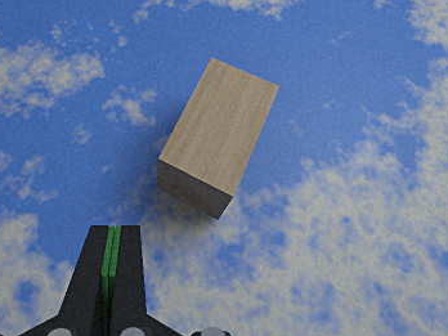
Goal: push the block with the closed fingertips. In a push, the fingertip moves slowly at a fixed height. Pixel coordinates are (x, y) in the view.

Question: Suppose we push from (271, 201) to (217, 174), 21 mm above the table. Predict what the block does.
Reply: It slides, and turns clockwise by about 20° (seen from above).
